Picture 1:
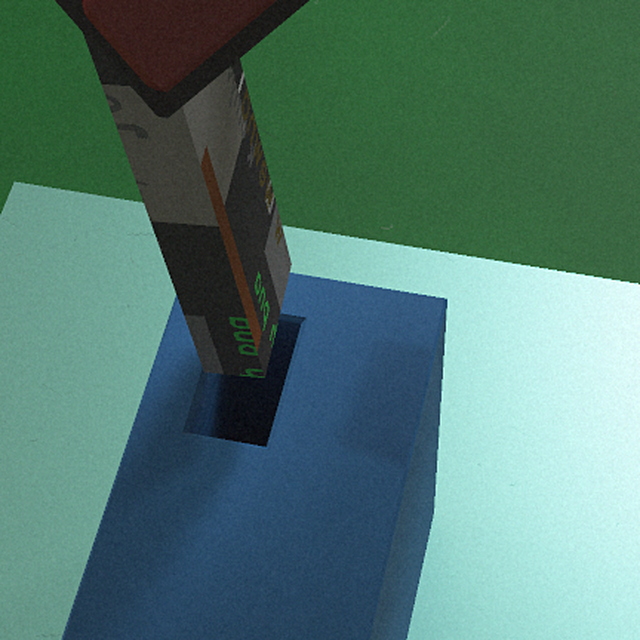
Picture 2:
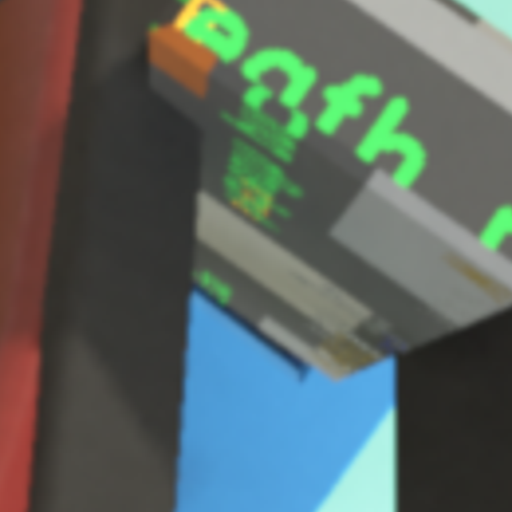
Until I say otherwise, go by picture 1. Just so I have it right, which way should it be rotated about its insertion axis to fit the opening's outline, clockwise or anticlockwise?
Clockwise
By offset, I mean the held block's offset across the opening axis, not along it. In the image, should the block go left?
Yes
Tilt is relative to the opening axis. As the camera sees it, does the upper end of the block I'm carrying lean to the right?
No
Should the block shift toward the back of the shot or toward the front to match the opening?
Toward the front
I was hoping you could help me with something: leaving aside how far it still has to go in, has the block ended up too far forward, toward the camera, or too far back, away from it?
back
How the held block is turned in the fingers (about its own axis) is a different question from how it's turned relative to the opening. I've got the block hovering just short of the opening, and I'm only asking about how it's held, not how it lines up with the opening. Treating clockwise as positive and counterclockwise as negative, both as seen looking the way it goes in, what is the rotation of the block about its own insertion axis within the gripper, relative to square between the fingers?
10°
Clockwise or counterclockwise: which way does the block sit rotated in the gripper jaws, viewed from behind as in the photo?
Clockwise
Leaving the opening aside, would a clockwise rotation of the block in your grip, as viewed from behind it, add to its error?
Yes
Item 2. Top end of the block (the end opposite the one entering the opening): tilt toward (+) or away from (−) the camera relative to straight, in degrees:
2°
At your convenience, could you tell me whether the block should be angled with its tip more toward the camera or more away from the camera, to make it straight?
Toward
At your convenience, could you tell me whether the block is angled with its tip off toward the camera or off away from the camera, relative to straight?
Away
